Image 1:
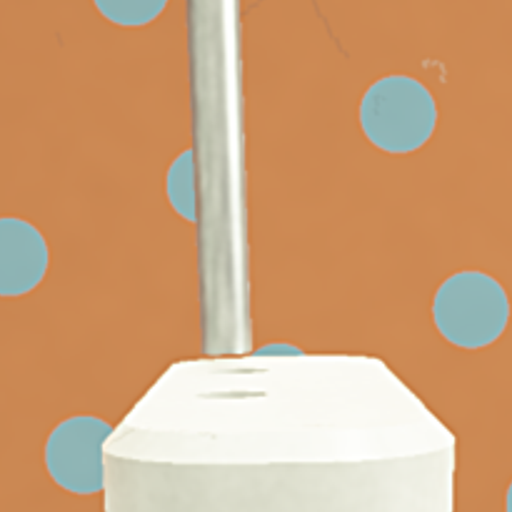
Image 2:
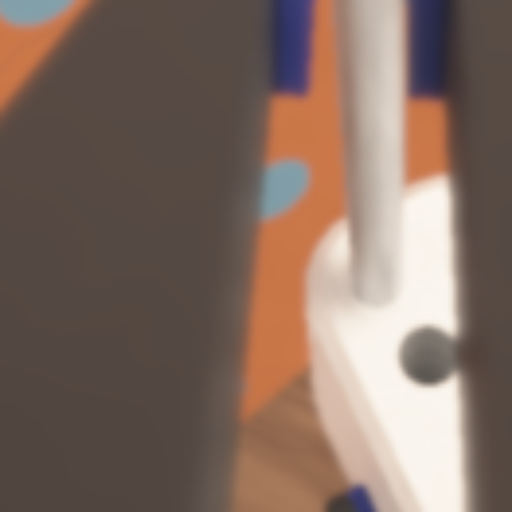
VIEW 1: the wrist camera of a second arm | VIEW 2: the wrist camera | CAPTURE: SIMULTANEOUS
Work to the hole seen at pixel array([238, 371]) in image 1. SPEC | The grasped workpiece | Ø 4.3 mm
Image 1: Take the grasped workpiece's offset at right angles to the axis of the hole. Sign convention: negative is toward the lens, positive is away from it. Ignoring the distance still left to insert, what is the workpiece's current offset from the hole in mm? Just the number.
7
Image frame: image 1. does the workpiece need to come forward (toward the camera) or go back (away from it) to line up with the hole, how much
forward, 7 mm
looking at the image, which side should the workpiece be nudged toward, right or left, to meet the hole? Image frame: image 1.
right
